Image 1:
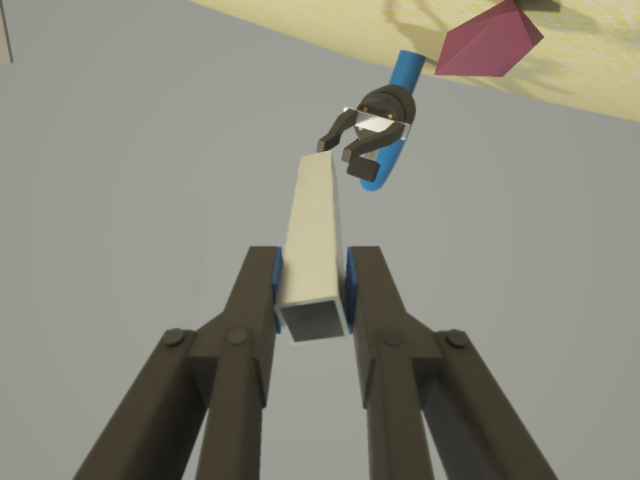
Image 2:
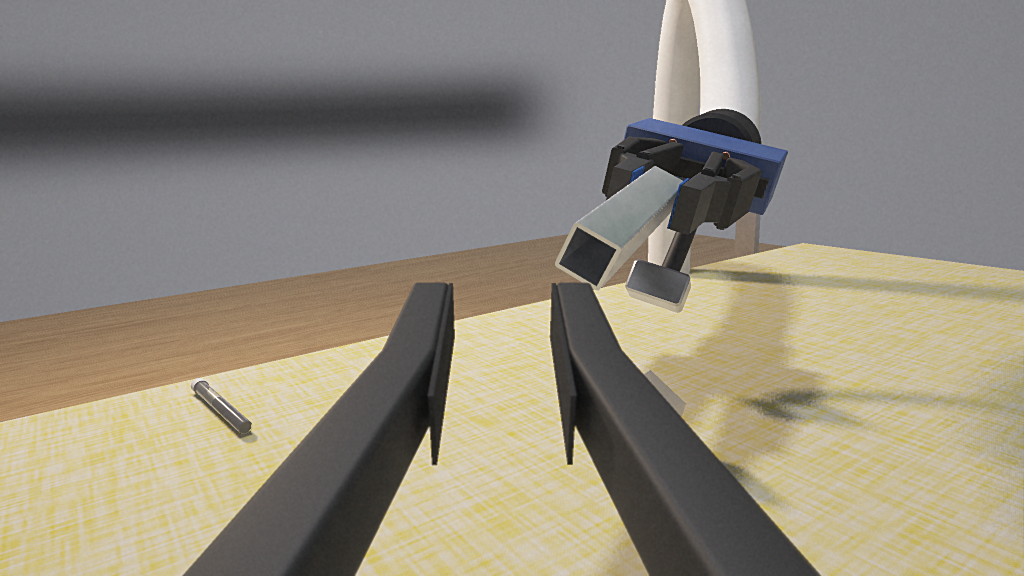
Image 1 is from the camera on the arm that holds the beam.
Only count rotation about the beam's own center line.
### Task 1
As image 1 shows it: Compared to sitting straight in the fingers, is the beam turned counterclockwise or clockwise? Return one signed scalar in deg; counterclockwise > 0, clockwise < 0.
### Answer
14

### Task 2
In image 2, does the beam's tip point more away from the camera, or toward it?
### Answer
toward

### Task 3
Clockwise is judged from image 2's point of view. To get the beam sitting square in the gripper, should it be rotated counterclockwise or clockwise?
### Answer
counterclockwise
